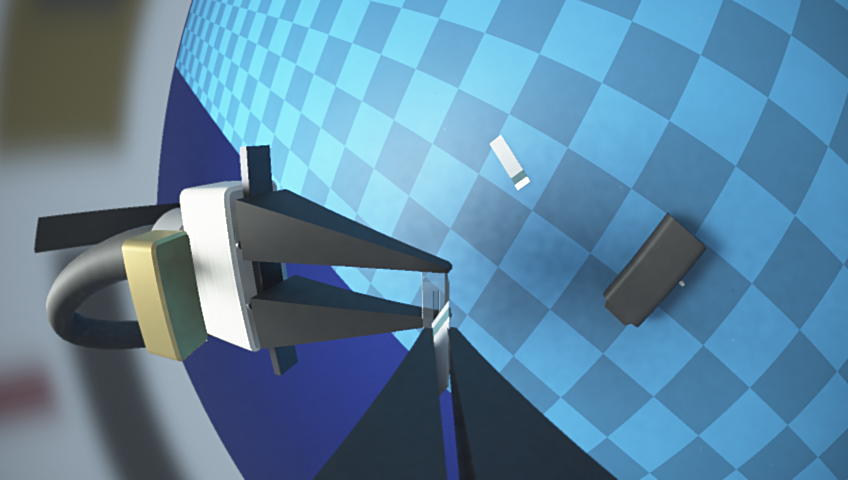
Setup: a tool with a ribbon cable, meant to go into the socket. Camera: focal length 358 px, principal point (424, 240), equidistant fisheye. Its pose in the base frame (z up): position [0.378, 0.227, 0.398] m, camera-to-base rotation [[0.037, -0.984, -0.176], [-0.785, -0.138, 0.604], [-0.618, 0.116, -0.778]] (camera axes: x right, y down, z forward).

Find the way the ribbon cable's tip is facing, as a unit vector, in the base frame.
[0.19, 0.55, -0.81]
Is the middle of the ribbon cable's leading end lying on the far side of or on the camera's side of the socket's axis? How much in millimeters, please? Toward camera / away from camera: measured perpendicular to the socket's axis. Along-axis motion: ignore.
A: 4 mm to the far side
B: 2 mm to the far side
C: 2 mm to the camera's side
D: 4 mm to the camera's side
D
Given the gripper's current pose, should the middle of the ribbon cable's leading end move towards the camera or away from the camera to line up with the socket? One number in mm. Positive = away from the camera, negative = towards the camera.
4
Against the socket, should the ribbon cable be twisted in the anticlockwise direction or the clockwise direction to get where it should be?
anticlockwise
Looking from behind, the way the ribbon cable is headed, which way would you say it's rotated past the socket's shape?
Clockwise.
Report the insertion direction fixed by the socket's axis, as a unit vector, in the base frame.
[0.08, 0.64, -0.76]
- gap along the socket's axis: 15 mm
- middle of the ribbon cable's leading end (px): (441, 313)
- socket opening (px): (436, 306)
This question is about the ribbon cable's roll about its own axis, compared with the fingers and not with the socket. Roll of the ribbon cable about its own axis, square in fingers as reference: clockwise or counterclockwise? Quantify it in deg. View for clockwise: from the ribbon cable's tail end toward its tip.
30° clockwise
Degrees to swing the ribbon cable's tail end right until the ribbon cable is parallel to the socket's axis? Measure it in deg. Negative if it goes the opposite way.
6
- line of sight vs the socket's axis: 26°
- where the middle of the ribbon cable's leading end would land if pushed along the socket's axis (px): (438, 295)
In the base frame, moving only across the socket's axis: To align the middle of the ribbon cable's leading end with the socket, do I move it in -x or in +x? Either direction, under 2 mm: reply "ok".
-x
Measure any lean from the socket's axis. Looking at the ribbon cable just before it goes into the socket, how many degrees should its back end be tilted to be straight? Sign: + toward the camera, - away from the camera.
+5°
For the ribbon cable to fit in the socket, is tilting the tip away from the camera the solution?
Yes
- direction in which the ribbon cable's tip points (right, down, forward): [0.07, -0.36, 0.93]
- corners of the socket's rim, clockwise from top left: (433, 291), (438, 291), (438, 320), (433, 320)
